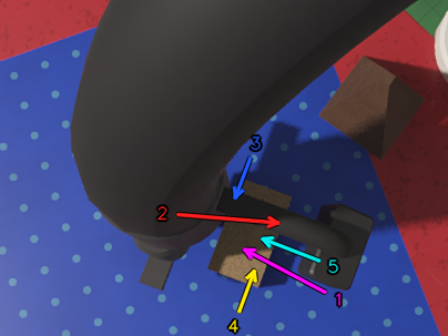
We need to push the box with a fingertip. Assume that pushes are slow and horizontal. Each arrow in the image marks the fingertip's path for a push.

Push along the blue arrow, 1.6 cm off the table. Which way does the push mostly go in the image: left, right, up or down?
down

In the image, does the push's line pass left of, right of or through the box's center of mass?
Left of it

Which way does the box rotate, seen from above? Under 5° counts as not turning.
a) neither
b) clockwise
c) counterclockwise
c
